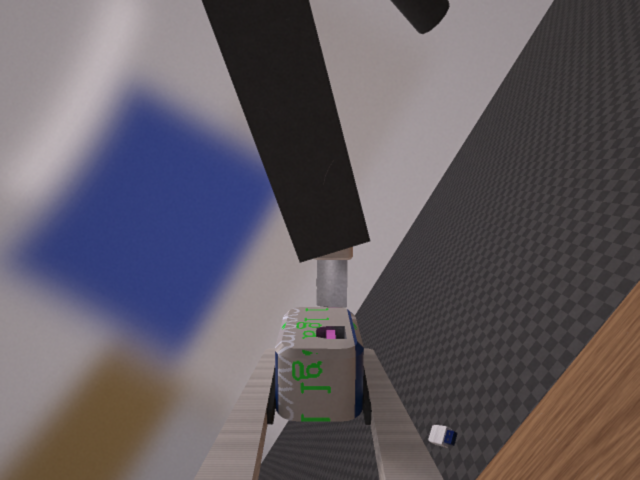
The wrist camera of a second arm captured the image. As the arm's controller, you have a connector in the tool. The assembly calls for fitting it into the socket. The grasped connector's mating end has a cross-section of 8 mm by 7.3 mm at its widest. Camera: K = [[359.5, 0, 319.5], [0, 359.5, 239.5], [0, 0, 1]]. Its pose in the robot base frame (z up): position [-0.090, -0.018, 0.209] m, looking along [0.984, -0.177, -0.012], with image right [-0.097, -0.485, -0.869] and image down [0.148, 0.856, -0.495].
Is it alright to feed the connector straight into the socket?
Yes. It's lined up and straight, so guide it straight in.
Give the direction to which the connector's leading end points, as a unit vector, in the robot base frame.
[0.30, 0.82, -0.49]
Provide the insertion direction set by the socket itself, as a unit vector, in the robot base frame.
[0.30, 0.82, -0.49]
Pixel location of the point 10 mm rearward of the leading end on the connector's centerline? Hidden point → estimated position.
(331, 263)
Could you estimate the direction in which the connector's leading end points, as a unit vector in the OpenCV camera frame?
[0.00, 0.99, 0.15]
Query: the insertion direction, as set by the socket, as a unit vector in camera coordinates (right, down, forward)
[0.00, 0.99, 0.15]
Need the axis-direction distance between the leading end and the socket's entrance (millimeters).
7.9
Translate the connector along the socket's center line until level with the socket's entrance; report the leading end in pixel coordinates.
(331, 332)
